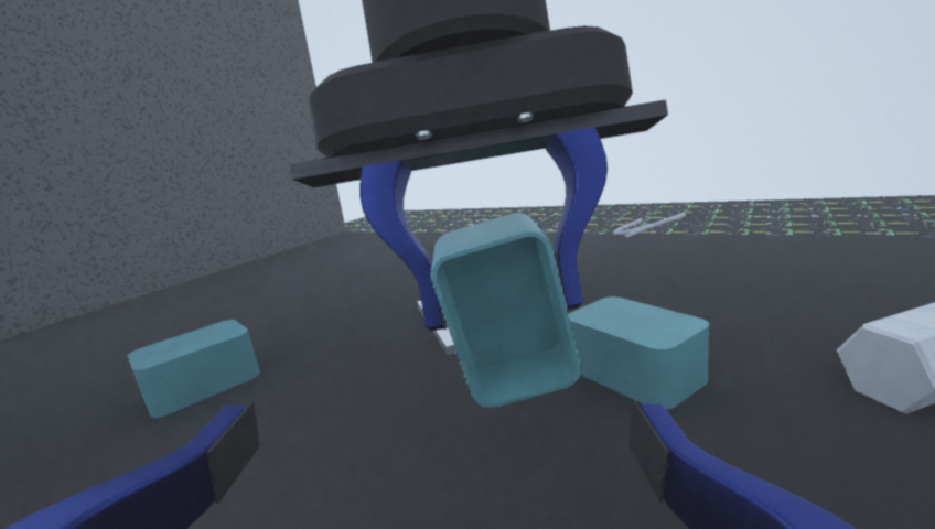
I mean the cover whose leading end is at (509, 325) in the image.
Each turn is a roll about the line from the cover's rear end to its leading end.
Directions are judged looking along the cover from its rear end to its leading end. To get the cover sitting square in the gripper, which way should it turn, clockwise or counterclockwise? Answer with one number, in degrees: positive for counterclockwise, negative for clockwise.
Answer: 7

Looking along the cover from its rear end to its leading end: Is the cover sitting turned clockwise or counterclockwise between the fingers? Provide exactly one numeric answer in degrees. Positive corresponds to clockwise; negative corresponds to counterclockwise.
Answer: 7

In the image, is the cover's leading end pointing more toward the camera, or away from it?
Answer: toward

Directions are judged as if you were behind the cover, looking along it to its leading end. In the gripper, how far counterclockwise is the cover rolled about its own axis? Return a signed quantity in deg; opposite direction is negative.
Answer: -7

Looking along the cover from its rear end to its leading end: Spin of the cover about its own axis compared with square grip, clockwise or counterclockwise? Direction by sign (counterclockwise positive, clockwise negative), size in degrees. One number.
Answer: -7
